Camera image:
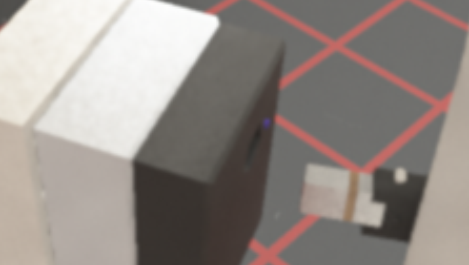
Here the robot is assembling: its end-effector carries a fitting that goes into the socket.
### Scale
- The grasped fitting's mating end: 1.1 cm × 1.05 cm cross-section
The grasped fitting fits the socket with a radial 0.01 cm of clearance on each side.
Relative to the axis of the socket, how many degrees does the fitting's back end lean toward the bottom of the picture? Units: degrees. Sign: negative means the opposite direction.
-7
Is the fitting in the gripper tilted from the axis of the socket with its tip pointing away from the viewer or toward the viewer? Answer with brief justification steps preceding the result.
If it were straight, the fitting would be seen about 84° from end-on
It's seen about 91° from end-on
Its back end leans 91 - 84 = 7° away from the viewer, so its tip points toward the viewer
Final answer: toward
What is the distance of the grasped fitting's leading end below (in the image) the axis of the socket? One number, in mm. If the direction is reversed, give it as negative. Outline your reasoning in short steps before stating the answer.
Tip at (302, 189), socket at (253, 149)
Gap along the axis ≈ 12.0 mm
Pushed straight in, it lands at (250, 173)
Its miss has a component of 24.2 px toward the bottom of the picture
Scale that way ≈ 4.63 px/mm
Offset = 24.2 / 4.63 = 5.2 mm
Final answer: 5.2
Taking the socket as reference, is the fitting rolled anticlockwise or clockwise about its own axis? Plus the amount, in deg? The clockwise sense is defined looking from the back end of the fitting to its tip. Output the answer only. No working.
9° clockwise
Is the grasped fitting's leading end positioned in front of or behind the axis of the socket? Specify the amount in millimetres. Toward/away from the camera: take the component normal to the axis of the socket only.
Can't tell exactly from this view: somewhere between 2.0 mm behind and 13.0 mm behind. A closer look or another angle would help.
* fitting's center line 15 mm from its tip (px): (371, 201)
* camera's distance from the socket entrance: 17.4 cm
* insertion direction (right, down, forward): [-0.93, -0.29, 0.22]
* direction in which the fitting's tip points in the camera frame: [-0.98, -0.17, 0.09]
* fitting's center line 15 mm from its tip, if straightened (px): (370, 210)
